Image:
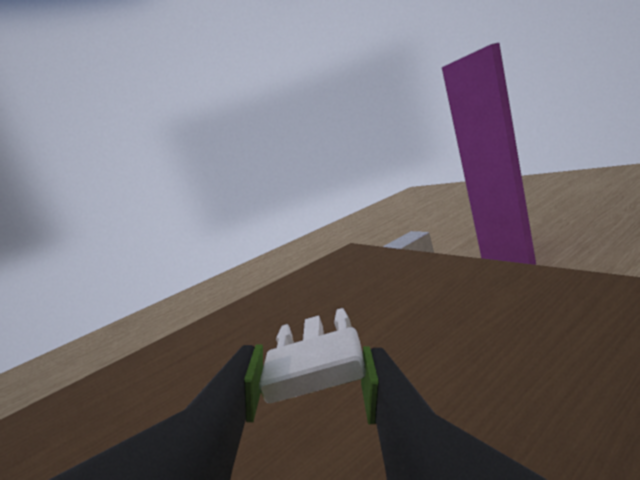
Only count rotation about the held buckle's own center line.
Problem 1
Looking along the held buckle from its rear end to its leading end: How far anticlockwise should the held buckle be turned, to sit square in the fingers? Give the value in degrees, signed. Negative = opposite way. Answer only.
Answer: -18.9
